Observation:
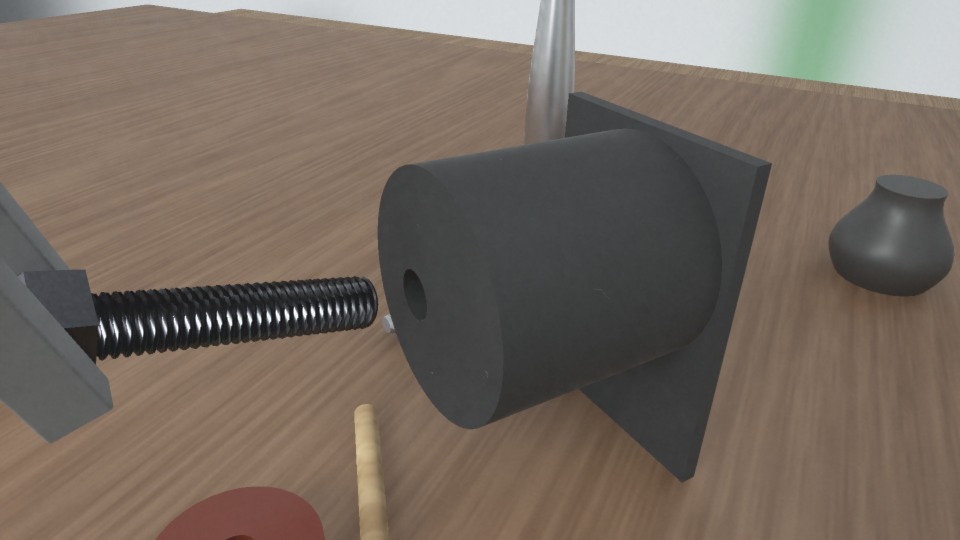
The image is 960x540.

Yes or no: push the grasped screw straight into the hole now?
No. Tilt the grasped screw's tail end 8 degrees toward the bottom of the picture and 16 degrees to the far side, pivoting on its tip. Move the grasped screw 1.4 mm toward the bottom of the picture and 3.5 mm to the near side. Then guide it straight in.
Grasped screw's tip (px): (364, 302)
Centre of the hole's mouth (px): (414, 295)
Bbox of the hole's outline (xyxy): [403, 268, 426, 320]
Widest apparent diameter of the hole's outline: 54 px
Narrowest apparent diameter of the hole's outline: 20 px
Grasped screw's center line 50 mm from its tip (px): (119, 324)
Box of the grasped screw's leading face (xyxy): [350, 276, 379, 327]
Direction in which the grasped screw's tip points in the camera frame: [0.72, -0.05, 0.69]
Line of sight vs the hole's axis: 69 degrees
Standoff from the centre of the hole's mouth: 10.7 mm
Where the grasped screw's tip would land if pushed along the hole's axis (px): (407, 290)
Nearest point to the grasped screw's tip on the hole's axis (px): (370, 307)
